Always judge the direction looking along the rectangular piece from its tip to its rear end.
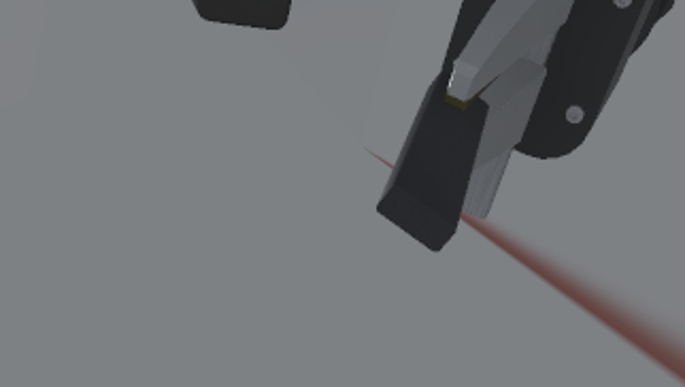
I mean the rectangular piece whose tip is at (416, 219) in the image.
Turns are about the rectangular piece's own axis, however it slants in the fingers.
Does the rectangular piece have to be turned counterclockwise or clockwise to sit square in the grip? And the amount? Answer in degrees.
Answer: Counterclockwise, 19 deg
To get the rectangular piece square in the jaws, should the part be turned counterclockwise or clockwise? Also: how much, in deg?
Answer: Counterclockwise, 19 deg
